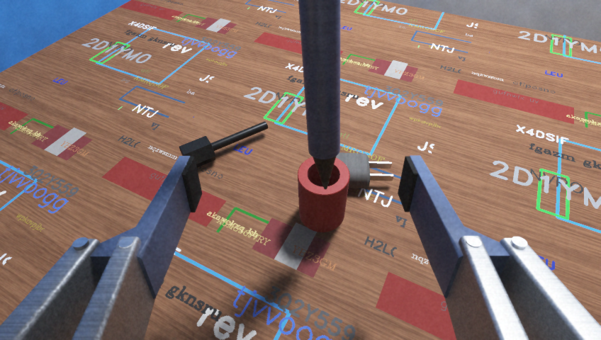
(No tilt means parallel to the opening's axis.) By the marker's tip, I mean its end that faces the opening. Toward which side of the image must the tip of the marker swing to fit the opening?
Left
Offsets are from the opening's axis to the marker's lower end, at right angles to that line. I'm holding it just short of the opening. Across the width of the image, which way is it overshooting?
To the right.
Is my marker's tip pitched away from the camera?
No.
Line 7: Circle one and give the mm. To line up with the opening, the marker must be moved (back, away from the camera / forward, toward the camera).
Back, away from the camera, 17 mm
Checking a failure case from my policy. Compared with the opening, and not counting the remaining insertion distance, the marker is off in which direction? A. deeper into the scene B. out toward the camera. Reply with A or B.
B
